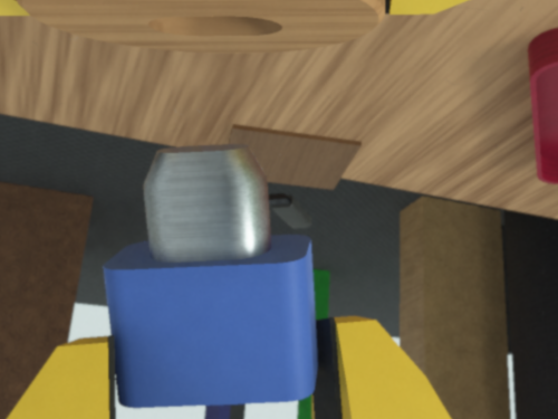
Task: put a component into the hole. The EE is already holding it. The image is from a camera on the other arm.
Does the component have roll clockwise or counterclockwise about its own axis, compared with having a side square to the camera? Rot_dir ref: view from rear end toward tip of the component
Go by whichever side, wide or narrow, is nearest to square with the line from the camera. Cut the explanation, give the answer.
Counterclockwise
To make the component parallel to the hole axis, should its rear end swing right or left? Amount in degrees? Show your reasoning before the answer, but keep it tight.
Tip at (203, 148)
30 mm back along its center line: (218, 332)
If it were straight, that would be at (203, 343)
The difference has a component of 15.6 px right
At about 6.48 px/mm, that's 15.6 / 6.48 = 2.4 mm
Its rear end leans asin(2.4 / 30) = 5° that way, so its tip points left
So: 5° left
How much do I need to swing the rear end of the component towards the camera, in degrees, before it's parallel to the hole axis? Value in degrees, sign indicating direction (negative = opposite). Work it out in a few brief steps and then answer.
If it were straight, the component would be seen about 86° from end-on
It's seen about 96° from end-on
Its rear end leans 96 - 86 = 10° away from the camera, so its tip points towards the camera
So: 10
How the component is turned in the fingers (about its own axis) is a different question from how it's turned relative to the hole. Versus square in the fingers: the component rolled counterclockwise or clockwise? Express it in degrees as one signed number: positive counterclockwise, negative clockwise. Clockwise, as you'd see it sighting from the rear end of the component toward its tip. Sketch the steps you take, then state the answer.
Across its tip, its midline runs from (158, 150) to (247, 146)
Square in the fingers, that would run from (157, 152) to (247, 144)
So it's rolled about 19° counterclockwise
So: 19
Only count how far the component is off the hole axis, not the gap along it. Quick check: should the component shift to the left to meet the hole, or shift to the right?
It should shift to the right.
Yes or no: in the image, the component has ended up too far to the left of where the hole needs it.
Yes
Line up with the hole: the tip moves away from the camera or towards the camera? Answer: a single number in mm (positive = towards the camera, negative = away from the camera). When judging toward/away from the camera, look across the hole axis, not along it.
0.4
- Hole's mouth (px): (216, 26)
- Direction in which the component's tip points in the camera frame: [-0.05, -0.98, -0.17]
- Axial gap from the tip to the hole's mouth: 18.8 mm
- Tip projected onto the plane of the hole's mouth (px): (203, 26)
